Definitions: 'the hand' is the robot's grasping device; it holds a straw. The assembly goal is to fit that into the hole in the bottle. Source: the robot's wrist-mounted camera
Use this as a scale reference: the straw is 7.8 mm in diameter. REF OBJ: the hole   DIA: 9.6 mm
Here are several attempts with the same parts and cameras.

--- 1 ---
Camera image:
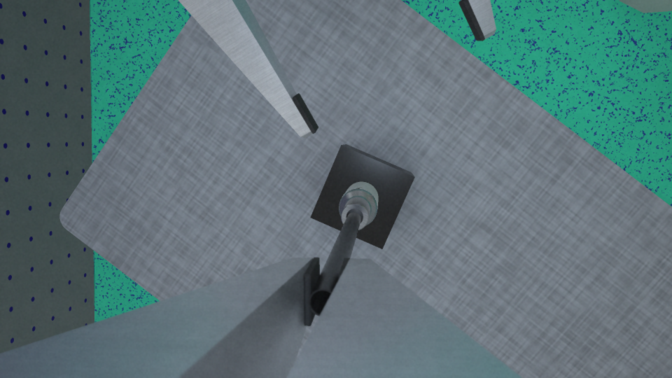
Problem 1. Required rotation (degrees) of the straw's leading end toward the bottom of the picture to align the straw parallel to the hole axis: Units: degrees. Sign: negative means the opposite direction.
0
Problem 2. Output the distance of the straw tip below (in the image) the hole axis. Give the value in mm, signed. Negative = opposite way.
0.0
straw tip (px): (353, 219)
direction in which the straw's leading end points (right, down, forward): [0.09, -0.11, 0.99]

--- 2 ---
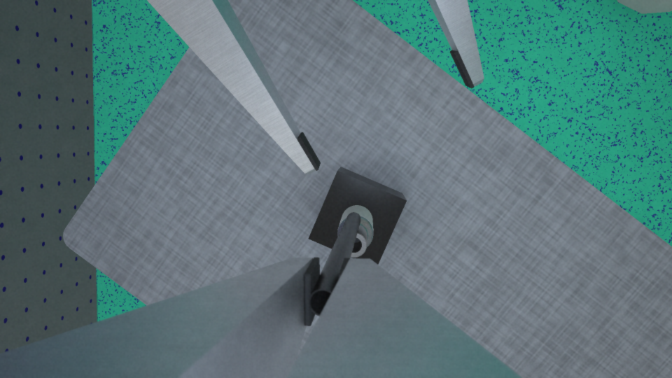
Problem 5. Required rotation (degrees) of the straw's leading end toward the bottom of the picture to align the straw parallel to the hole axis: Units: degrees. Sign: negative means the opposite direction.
0
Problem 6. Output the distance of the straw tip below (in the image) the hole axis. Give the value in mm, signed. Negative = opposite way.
-20.5
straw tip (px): (353, 219)
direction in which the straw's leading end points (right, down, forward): [0.09, -0.11, 0.99]

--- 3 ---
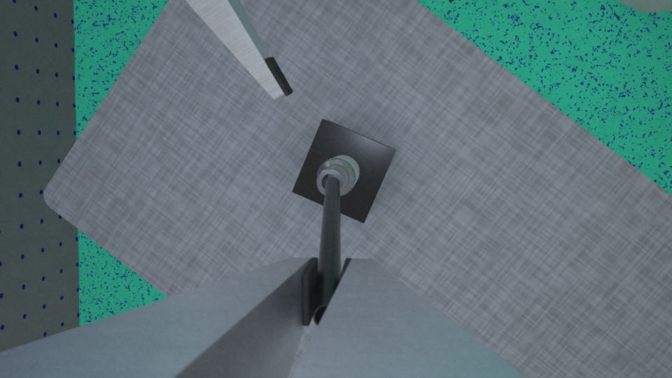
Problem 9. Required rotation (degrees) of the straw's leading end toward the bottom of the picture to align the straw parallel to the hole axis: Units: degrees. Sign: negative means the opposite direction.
9
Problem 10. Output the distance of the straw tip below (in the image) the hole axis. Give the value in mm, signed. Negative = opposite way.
-0.1
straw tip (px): (332, 183)
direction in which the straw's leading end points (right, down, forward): [0.00, -0.27, 0.96]

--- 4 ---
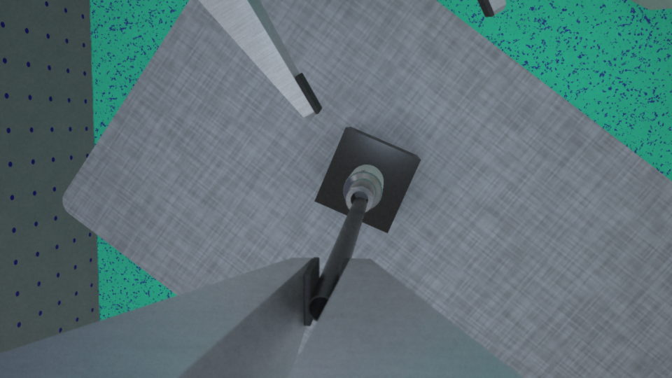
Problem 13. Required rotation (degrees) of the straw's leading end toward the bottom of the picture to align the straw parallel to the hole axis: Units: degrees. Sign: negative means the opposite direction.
2
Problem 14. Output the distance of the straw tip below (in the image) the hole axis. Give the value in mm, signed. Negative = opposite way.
1.8
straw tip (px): (360, 204)
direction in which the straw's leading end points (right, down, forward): [0.11, -0.18, 0.98]

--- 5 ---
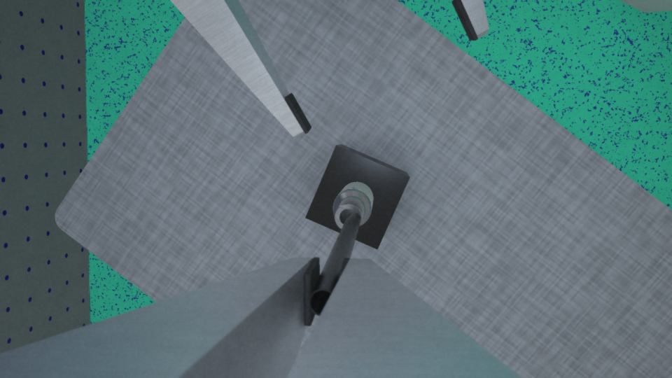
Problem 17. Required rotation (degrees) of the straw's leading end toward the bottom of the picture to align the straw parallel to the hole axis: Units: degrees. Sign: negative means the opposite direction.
0
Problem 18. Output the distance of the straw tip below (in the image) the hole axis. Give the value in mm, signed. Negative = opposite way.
0.0
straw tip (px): (353, 219)
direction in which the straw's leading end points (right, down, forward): [0.09, -0.11, 0.99]

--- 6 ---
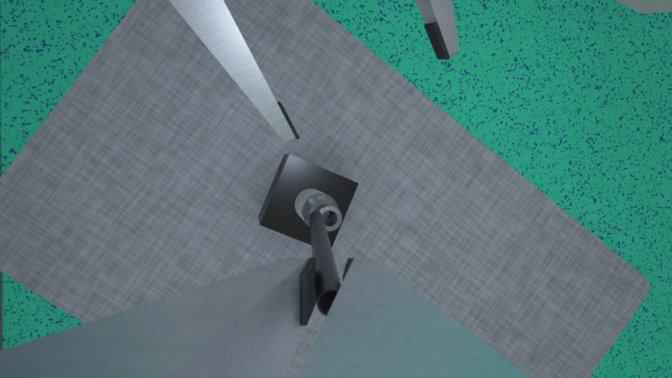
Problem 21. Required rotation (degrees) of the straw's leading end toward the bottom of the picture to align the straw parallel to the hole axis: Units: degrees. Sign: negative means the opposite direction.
2
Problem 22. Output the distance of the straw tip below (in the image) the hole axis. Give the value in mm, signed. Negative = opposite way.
-3.4
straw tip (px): (316, 218)
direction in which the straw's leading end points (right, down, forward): [-0.07, -0.12, 0.99]

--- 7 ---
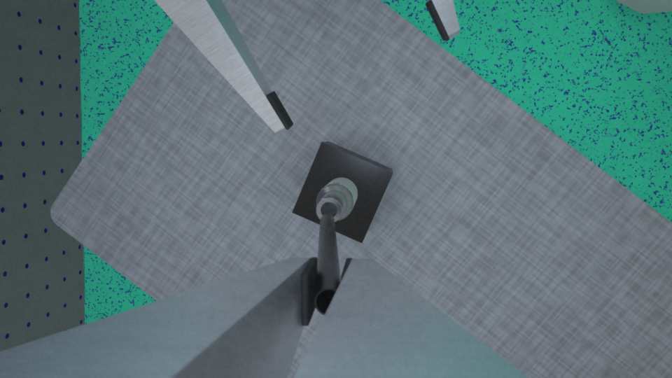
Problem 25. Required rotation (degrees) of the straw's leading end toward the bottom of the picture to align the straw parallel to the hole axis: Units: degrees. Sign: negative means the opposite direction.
0
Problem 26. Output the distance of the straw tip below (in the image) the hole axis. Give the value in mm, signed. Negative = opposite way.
3.2
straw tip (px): (327, 220)
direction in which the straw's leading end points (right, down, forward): [-0.03, -0.11, 0.99]

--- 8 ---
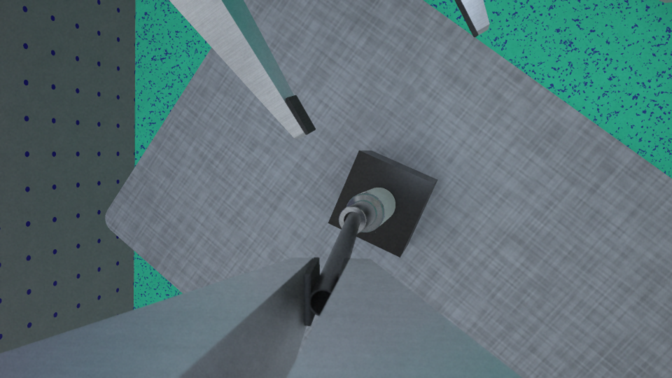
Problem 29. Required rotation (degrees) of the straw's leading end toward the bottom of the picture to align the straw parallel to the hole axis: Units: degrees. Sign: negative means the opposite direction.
2
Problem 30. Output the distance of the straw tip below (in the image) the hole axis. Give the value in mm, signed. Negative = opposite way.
-0.9
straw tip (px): (353, 219)
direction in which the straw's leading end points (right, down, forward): [0.09, -0.11, 0.99]
